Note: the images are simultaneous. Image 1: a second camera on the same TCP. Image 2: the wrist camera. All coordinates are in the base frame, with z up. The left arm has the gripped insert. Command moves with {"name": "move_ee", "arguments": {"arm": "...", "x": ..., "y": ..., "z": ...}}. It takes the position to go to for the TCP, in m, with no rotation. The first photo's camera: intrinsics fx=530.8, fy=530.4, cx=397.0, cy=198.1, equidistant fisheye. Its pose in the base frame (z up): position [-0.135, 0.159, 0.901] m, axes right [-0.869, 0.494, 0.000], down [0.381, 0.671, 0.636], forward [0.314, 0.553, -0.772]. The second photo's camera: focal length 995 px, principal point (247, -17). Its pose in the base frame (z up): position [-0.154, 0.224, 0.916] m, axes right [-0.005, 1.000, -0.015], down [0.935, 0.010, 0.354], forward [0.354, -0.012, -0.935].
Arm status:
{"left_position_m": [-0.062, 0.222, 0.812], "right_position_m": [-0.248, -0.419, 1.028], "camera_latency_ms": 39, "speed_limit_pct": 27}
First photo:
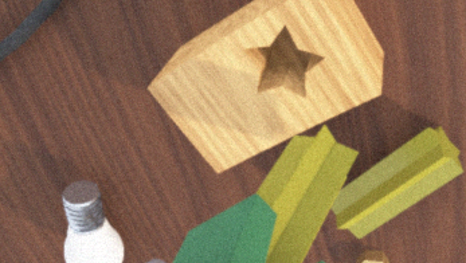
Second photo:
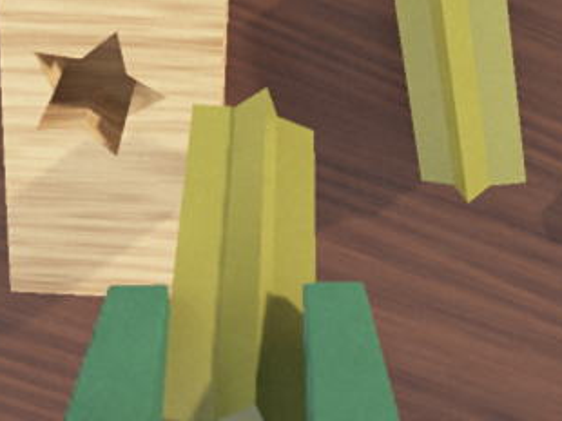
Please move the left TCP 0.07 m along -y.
{"name": "move_ee", "arguments": {"arm": "left", "x": -0.062, "y": 0.152, "z": 0.812}}
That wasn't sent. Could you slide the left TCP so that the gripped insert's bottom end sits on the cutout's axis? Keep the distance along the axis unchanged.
{"name": "move_ee", "arguments": {"arm": "left", "x": -0.063, "y": 0.196, "z": 0.812}}
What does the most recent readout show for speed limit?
27%
